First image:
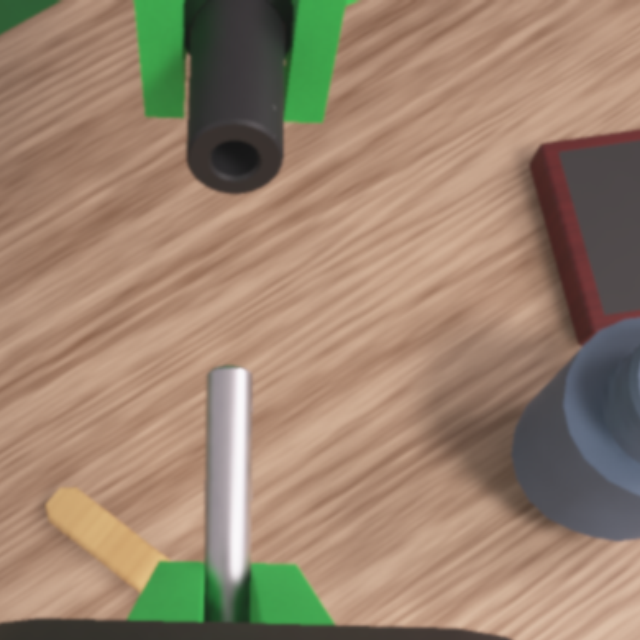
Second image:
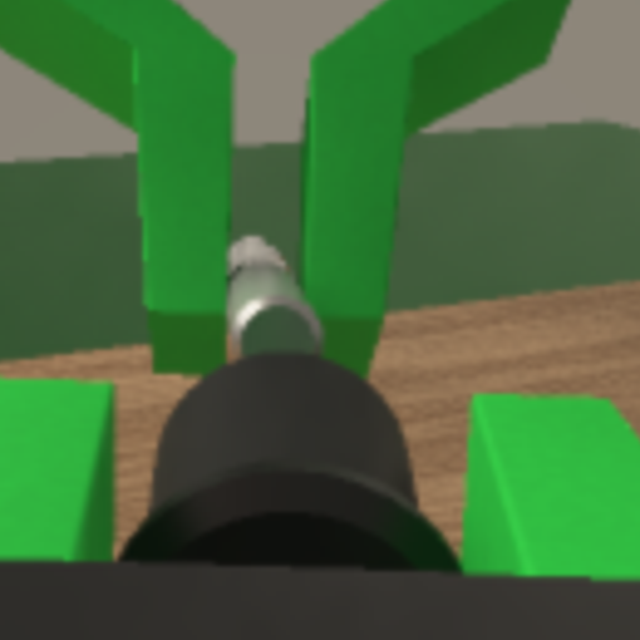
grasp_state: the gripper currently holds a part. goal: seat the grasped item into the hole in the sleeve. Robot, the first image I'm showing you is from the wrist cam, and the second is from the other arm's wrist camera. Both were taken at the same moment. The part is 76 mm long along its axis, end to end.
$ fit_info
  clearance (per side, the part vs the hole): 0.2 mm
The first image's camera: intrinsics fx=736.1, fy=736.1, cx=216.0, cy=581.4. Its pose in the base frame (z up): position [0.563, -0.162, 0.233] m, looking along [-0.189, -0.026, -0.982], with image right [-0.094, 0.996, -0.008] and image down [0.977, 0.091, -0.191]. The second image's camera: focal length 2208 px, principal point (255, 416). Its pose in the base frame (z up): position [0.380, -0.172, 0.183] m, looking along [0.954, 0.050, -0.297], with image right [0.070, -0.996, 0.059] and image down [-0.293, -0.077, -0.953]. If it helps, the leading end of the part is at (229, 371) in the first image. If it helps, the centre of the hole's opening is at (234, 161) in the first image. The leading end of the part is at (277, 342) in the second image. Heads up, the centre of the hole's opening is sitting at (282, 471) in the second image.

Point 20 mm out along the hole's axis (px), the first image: (231, 293)
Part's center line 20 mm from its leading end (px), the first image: (227, 525)
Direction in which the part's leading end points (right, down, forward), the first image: [0.01, -1.00, 0.02]
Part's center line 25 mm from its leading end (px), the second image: (266, 309)
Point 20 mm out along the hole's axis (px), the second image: (279, 360)
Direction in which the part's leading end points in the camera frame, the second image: [0.02, 0.13, -0.99]
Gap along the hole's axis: 0.0300 m
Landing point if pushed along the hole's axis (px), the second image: (281, 503)
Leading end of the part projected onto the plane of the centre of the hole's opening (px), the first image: (233, 171)
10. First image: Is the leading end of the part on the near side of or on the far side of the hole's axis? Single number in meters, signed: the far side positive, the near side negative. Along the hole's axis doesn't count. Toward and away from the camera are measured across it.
0.0018
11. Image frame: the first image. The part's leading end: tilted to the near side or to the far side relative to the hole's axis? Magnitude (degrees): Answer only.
11° to the near side
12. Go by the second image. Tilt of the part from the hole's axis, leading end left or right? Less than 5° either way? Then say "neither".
neither
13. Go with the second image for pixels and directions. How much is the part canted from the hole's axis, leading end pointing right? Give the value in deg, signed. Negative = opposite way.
2
